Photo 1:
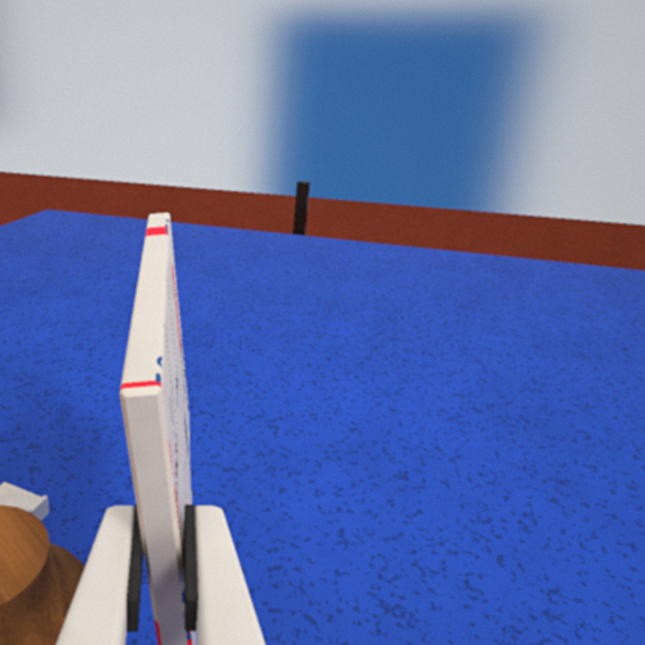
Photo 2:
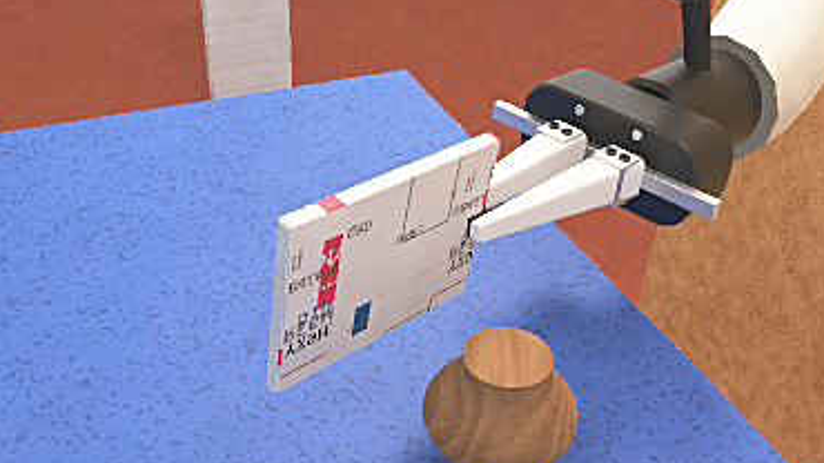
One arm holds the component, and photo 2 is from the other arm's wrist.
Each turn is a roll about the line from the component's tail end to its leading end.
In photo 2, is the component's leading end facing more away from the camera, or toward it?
toward

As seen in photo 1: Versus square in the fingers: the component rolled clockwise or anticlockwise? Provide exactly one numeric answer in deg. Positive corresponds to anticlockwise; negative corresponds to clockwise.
7

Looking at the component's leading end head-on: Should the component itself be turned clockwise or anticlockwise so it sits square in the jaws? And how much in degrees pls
7° anticlockwise
